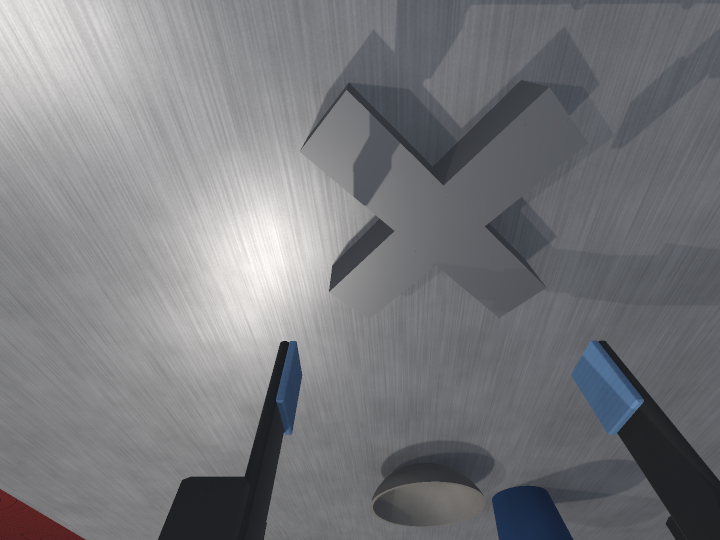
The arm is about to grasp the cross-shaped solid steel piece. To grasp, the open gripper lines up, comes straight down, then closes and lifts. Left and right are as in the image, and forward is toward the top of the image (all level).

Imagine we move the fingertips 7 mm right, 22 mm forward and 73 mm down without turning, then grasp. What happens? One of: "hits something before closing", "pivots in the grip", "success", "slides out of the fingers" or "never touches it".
success
